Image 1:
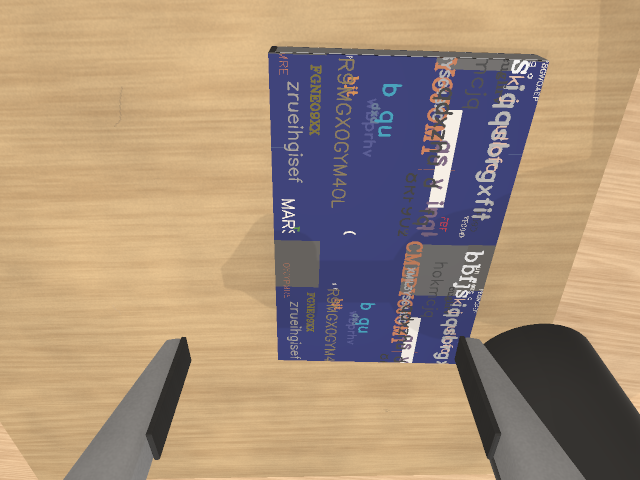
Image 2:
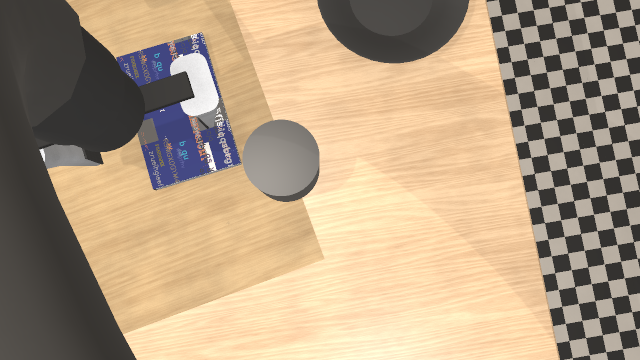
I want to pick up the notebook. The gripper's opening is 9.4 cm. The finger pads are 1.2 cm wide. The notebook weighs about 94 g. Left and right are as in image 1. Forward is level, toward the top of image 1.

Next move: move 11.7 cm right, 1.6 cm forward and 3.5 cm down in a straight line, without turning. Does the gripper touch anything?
Yes.
